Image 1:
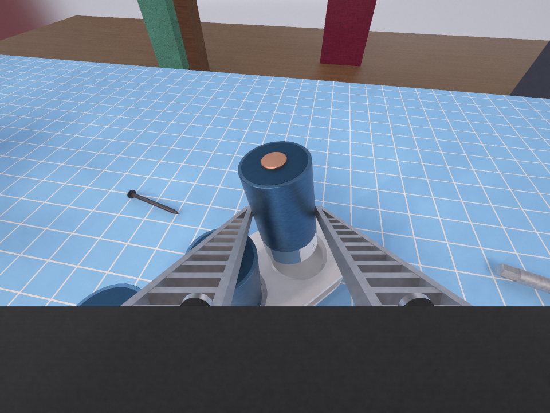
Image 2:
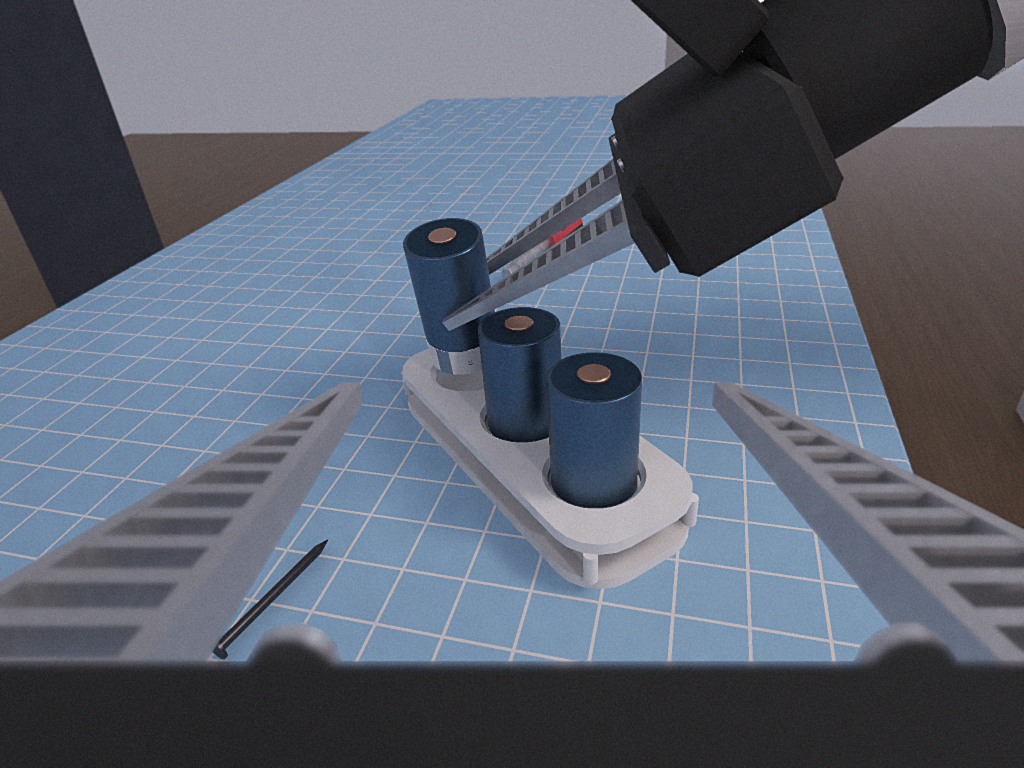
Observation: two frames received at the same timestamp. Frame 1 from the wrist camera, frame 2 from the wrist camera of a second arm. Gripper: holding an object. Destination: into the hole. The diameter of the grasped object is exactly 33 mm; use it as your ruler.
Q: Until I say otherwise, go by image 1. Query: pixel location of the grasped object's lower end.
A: (290, 240)
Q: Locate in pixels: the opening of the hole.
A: (296, 251)
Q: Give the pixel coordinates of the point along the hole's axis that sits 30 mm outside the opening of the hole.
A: (300, 224)
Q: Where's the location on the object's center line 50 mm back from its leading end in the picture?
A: (277, 180)
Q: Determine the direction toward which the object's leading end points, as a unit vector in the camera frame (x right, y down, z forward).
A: [0.16, 0.67, 0.72]
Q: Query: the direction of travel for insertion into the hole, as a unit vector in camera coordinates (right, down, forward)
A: [0.00, 0.65, 0.76]
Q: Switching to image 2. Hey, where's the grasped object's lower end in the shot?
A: (465, 351)
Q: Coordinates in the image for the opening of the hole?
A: (470, 368)
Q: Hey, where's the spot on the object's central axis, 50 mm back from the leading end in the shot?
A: (447, 260)
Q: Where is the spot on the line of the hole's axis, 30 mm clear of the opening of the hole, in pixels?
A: (464, 313)
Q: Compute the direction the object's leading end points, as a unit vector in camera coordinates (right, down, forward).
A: [0.11, 0.74, 0.67]
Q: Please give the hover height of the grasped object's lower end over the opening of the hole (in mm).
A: 12.3 mm
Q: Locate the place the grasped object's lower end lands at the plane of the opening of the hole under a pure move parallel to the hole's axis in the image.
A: (468, 374)
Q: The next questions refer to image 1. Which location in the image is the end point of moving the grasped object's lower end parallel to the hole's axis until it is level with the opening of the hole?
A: (289, 250)
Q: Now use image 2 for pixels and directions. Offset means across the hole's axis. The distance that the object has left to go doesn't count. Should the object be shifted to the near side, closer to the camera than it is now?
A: No
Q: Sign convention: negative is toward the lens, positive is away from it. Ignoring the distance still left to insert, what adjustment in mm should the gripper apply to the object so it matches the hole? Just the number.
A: 4.7
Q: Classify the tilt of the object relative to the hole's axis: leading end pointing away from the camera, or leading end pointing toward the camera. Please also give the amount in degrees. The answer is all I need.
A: Away, 9 degrees
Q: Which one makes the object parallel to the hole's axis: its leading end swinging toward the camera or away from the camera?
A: Toward
